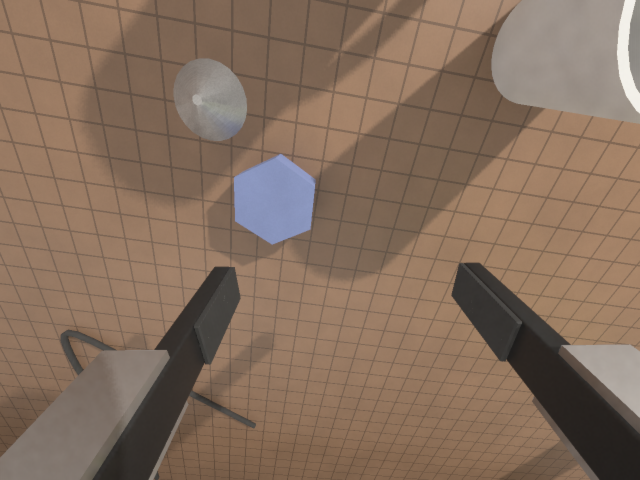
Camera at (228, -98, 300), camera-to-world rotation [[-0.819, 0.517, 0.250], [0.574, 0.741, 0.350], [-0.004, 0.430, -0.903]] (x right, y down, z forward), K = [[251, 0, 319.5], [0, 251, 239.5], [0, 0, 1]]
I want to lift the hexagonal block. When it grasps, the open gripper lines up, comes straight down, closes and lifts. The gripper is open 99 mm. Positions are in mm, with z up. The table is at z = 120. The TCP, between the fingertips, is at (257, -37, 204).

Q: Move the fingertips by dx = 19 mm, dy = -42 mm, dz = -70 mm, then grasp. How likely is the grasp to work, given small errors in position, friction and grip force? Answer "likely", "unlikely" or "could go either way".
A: likely

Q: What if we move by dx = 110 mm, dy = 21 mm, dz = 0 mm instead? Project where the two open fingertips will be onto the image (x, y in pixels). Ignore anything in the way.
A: (126, 393) and (291, 392)

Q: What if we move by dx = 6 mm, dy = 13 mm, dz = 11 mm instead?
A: (241, 323) and (465, 320)

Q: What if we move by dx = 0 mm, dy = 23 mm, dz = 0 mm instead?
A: (270, 314) and (472, 311)

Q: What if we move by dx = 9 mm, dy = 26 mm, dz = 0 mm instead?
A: (261, 326) and (457, 324)
